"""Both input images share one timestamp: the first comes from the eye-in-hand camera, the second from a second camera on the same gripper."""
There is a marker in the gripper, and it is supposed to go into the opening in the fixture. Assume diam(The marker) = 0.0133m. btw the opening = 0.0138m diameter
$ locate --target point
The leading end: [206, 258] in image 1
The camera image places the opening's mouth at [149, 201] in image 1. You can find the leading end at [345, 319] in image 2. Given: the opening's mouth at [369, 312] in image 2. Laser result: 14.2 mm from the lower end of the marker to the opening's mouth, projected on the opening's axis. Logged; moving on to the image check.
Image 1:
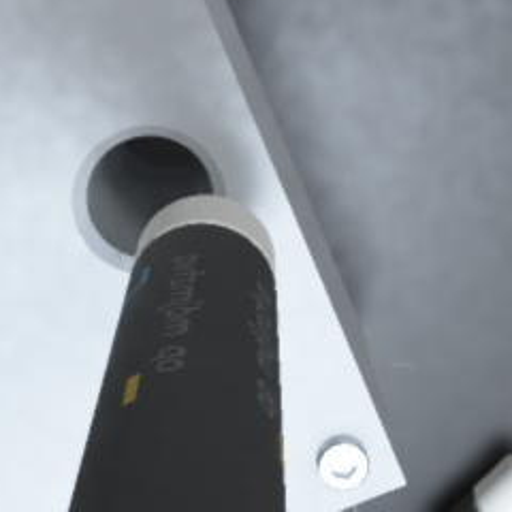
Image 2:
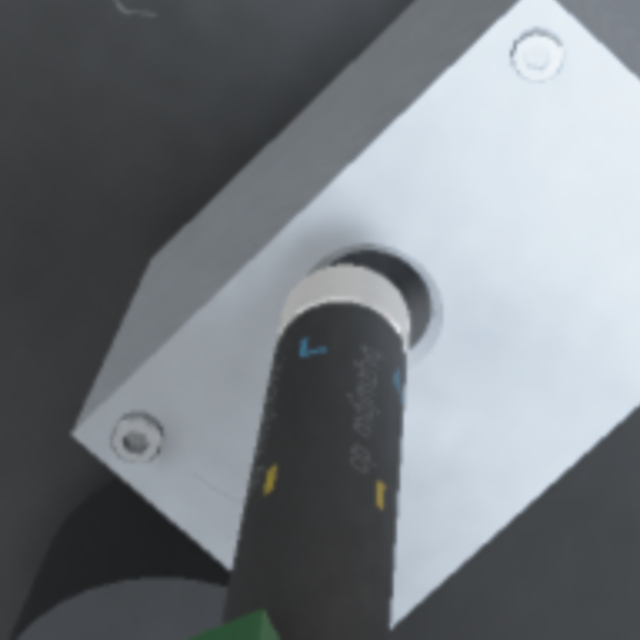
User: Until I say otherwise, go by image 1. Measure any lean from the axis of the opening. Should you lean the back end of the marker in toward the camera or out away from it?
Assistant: toward

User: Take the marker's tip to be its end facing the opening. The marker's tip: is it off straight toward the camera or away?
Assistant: Toward, by 2°.

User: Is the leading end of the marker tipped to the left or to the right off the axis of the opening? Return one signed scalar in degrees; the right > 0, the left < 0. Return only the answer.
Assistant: 1
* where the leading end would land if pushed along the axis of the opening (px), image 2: [359, 259]
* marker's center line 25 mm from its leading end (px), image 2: [329, 449]
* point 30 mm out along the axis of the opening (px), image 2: [341, 456]
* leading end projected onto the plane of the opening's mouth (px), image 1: [208, 215]
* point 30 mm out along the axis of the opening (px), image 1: [127, 303]
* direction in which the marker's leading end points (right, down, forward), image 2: [-0.03, -0.24, 0.97]
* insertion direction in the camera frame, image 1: [-0.02, -0.12, 0.99]
